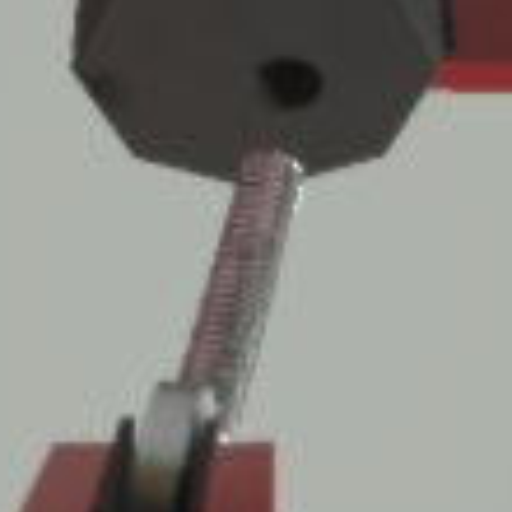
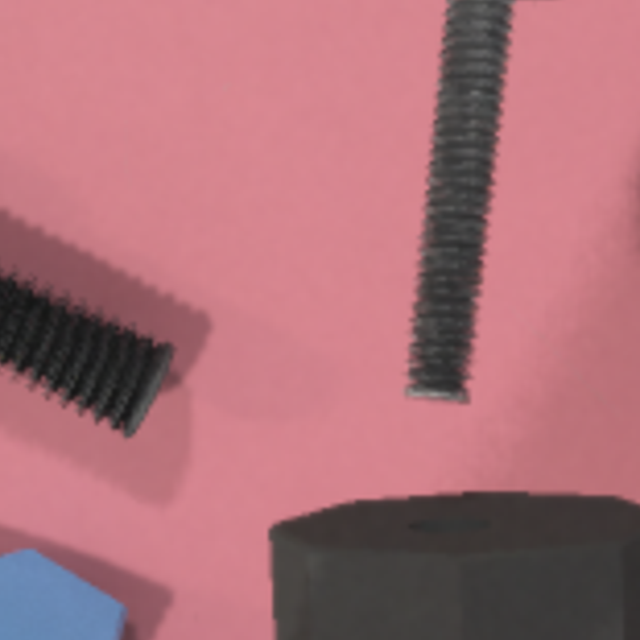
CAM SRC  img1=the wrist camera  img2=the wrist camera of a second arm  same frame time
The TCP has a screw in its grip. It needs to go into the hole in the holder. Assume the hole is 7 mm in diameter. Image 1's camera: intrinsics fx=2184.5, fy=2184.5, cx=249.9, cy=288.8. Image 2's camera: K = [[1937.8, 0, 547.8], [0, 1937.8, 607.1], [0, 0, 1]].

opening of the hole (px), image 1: [286, 84]
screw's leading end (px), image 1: [272, 172]
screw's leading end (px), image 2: [435, 400]
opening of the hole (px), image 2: [450, 525]
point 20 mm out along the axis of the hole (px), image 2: [441, 282]
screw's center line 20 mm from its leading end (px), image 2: [463, 159]
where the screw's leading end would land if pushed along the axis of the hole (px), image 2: [439, 523]
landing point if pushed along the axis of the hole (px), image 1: [273, 91]
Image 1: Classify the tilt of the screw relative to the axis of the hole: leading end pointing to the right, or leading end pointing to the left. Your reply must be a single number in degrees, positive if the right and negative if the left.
+10
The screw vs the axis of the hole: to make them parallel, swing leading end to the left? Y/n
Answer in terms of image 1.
yes
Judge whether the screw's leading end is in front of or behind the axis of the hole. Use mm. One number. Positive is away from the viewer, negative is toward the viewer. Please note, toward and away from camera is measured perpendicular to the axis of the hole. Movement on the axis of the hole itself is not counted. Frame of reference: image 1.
+1.0
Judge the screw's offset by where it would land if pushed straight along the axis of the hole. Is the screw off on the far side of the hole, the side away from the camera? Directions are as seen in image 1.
Yes
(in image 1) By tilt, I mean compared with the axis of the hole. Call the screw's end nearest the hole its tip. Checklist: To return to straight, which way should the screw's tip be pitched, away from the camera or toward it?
The tip should be pitched 8° toward the camera.
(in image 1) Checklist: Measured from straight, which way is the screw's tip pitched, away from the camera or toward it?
The tip is pitched 8° away from the camera.
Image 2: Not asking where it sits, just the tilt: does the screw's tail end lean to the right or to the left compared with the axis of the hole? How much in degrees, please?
8 deg right
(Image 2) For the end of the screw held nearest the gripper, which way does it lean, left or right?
right
